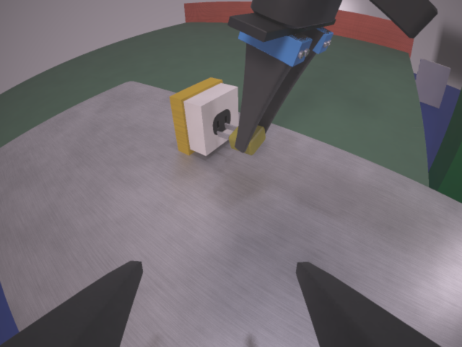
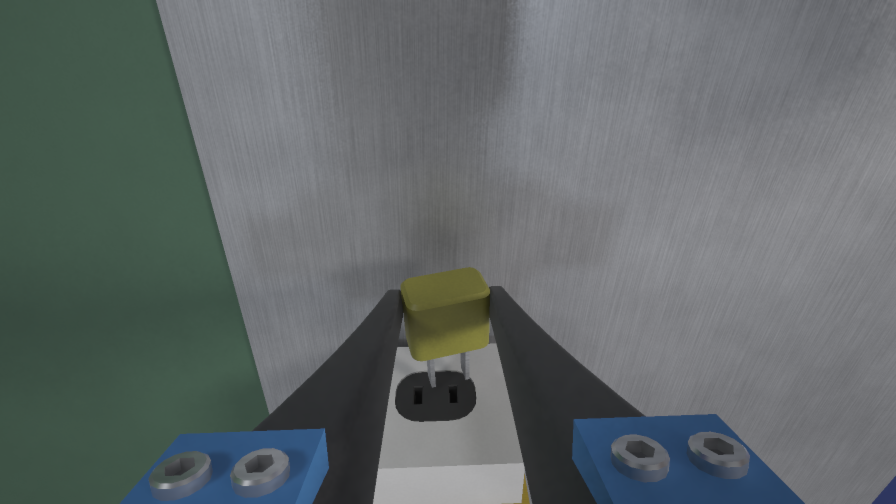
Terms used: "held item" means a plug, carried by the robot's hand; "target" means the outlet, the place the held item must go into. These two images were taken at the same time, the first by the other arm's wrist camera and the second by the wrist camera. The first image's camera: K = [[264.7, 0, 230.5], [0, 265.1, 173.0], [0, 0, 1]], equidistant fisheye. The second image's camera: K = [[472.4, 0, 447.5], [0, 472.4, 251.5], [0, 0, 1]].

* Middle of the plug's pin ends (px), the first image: x=221, y=129
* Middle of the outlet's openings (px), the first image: x=222, y=122
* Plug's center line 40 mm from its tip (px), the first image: x=255, y=140
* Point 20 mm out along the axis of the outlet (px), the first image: x=238, y=127
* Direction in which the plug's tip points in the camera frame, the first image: [-0.80, -0.34, 0.49]
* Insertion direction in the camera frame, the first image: [-0.80, -0.36, 0.48]
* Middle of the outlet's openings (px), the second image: x=435, y=394
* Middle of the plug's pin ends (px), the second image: x=448, y=377
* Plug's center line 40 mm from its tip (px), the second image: x=444, y=292
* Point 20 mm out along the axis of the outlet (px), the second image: x=433, y=353
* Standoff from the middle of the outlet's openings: 2 mm
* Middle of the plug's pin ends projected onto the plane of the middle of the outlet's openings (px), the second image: x=448, y=382
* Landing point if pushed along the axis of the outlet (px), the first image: x=219, y=128
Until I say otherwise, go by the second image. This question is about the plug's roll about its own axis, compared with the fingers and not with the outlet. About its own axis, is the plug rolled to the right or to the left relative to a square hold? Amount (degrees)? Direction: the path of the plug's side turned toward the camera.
Right, 14°
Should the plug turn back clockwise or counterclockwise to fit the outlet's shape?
clockwise
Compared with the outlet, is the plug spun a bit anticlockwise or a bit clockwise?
anticlockwise
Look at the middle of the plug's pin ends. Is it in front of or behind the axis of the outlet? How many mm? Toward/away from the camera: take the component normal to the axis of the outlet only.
Behind, 5 mm
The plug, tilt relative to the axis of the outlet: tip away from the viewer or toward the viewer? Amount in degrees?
Away, 2°
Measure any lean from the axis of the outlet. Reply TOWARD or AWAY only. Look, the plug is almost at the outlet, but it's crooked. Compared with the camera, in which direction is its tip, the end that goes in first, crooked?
AWAY
